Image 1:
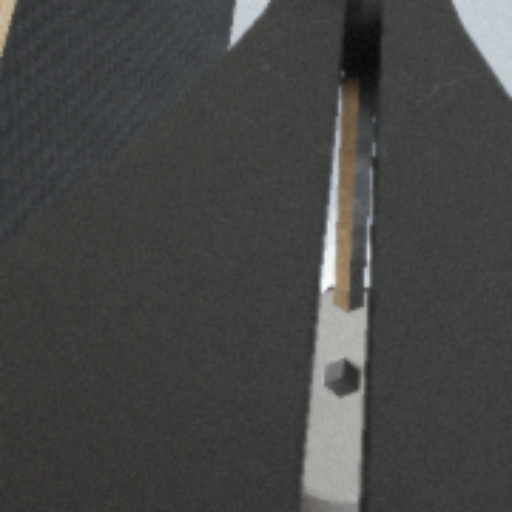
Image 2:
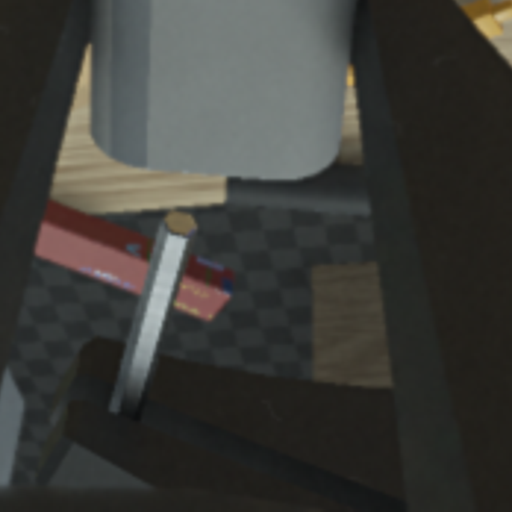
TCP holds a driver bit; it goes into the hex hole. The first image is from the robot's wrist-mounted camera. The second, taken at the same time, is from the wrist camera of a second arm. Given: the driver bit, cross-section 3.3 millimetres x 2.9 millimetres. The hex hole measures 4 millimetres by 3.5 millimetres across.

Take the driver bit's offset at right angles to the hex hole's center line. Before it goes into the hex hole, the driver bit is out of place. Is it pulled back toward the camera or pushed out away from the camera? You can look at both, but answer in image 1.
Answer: Pushed out

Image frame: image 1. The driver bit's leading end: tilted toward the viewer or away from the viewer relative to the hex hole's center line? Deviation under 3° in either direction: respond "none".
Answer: toward

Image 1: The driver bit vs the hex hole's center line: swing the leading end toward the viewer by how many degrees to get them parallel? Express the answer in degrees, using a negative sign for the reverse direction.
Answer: -10

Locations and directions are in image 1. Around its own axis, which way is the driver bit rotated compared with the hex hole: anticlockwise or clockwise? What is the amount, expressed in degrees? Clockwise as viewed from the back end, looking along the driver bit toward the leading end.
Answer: anticlockwise, 3°
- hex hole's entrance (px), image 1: (341, 376)
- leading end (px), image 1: (348, 299)
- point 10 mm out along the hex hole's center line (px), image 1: (345, 322)
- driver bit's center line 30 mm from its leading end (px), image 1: (361, 45)
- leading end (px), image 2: (179, 222)
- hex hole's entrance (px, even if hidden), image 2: (203, 124)
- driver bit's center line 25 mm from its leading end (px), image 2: (127, 403)
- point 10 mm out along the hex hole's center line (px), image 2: (198, 213)
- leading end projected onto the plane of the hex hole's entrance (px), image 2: (184, 123)
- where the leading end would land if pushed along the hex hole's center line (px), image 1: (344, 360)

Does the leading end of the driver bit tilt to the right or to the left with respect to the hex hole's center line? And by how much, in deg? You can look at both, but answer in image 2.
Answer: right, 10°

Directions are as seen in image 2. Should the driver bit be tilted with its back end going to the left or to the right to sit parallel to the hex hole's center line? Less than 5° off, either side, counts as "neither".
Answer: right
